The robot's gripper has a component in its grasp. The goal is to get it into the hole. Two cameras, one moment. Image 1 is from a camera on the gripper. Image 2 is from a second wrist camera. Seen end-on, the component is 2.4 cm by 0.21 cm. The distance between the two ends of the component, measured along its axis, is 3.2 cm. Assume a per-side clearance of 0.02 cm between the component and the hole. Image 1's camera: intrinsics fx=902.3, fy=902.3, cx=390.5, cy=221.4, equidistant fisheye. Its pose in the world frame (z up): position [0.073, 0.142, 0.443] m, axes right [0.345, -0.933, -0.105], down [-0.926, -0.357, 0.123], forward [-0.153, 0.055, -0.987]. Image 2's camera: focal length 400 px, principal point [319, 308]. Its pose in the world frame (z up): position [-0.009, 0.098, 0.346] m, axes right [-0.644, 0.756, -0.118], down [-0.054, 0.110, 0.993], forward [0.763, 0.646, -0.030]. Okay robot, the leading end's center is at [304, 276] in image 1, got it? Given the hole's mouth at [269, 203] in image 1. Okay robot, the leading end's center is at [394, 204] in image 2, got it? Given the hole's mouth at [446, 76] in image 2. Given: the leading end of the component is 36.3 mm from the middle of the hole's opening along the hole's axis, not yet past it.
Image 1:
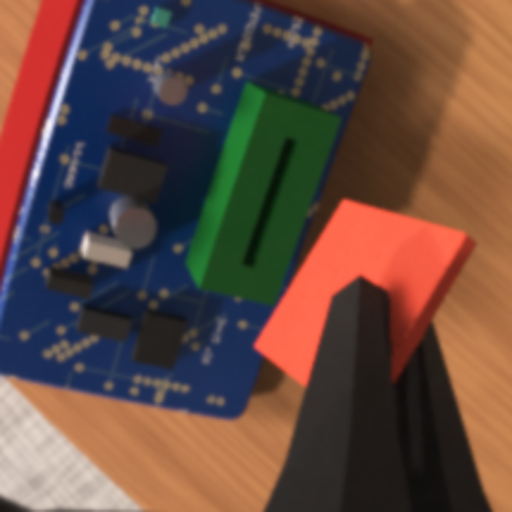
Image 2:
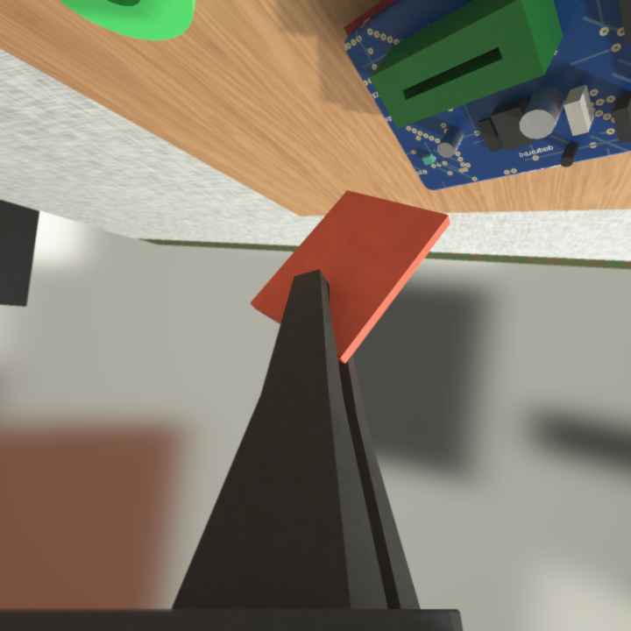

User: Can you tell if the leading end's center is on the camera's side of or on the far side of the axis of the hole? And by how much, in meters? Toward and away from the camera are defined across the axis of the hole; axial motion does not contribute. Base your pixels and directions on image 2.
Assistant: far side, 0.0013 m
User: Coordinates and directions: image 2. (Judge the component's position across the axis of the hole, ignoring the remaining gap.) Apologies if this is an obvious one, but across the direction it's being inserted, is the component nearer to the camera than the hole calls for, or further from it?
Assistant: further
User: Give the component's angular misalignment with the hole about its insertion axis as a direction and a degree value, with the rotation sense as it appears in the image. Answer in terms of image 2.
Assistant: clockwise 17.4 deg
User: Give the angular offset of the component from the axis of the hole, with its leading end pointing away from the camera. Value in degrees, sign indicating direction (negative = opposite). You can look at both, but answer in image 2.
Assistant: -6.8
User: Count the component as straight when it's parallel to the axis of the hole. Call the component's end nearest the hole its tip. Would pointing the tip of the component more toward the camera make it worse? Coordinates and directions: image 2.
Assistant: Yes
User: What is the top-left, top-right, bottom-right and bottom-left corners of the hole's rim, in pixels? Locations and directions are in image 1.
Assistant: [285, 136], [298, 140], [254, 268], [241, 264]
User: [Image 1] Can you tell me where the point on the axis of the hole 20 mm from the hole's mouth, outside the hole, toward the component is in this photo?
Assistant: [303, 237]
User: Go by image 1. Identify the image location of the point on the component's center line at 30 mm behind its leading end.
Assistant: [407, 327]
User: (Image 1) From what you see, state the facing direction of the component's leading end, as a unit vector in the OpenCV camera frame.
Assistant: [-0.47, -0.14, 0.87]
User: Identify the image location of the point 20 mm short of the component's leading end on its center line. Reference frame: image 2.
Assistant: [333, 280]
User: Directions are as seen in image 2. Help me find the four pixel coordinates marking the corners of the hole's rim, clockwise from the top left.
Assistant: [400, 91], [498, 46], [502, 58], [405, 100]
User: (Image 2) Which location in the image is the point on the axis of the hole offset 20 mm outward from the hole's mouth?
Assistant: [410, 133]
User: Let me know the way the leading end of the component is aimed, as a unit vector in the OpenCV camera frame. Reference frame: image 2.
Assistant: [0.61, -0.76, 0.24]
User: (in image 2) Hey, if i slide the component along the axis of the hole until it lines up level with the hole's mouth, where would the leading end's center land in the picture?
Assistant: [461, 92]
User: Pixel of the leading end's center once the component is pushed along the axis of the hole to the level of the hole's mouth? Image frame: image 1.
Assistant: [242, 205]
